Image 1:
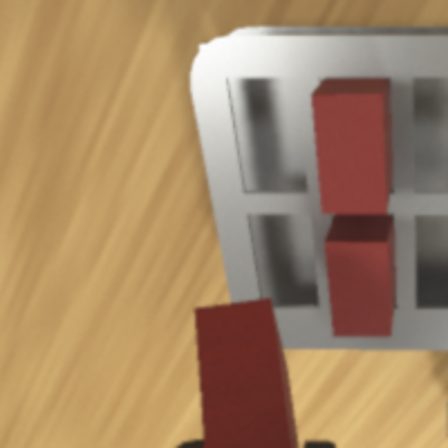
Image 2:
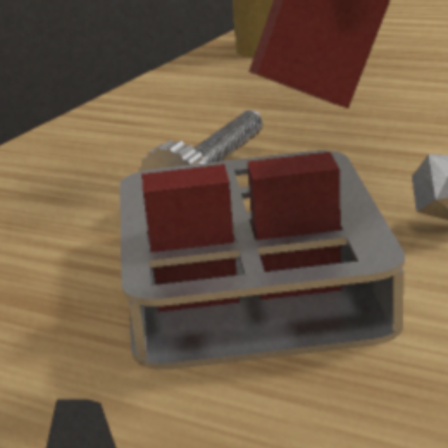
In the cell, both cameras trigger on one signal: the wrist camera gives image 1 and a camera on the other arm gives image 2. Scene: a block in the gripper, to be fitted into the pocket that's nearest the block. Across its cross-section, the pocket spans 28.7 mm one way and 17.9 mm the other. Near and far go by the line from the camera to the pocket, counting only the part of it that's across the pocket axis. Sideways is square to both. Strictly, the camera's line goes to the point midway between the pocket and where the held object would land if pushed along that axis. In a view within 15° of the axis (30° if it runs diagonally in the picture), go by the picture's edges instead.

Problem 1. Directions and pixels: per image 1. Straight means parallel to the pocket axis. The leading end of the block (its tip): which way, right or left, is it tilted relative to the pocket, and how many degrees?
Left, 24°
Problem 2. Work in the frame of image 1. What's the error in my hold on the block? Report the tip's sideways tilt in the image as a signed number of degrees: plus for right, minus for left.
-24°
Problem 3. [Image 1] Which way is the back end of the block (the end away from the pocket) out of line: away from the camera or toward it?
Away from the camera
